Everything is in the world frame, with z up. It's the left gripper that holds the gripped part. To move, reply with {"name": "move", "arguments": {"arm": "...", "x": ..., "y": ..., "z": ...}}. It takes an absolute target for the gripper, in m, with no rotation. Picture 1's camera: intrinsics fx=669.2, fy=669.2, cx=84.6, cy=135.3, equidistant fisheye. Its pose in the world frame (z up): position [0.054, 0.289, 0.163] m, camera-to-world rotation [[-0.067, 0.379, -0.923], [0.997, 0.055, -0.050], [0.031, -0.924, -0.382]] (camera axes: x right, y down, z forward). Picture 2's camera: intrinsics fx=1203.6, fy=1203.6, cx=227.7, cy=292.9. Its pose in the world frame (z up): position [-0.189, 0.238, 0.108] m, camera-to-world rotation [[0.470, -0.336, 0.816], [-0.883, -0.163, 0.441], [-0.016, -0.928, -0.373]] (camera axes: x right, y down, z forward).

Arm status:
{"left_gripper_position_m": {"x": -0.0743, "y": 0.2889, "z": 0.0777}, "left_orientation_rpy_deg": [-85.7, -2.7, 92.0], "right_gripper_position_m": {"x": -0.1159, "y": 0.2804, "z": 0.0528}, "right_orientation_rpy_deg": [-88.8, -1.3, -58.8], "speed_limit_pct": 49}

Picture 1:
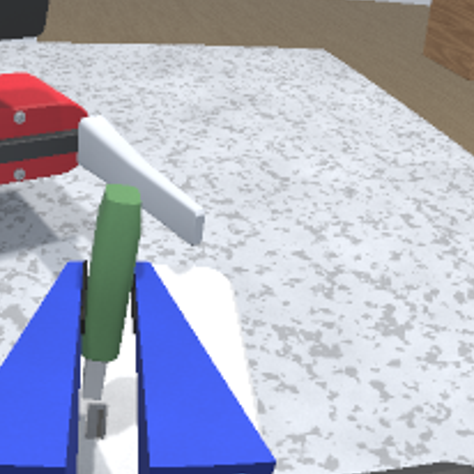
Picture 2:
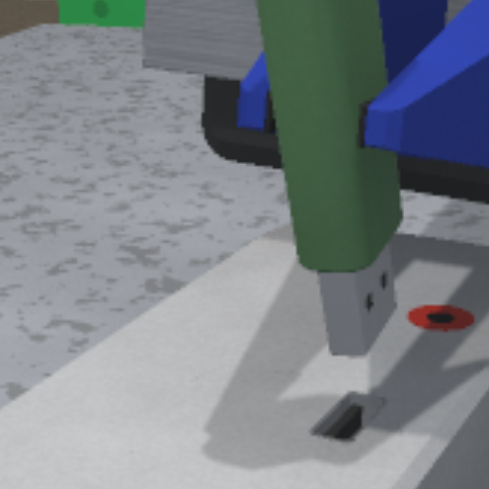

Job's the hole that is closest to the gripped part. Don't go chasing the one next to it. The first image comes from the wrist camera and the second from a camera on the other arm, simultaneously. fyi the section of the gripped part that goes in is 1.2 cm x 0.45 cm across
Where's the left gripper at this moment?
{"x": -0.0743, "y": 0.2889, "z": 0.0777}
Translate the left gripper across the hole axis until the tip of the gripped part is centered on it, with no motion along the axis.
{"name": "move", "arguments": {"arm": "left", "x": -0.0740, "y": 0.2907, "z": 0.0777}}
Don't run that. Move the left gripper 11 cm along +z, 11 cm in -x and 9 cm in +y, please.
{"name": "move", "arguments": {"arm": "left", "x": -0.1843, "y": 0.3789, "z": 0.1877}}
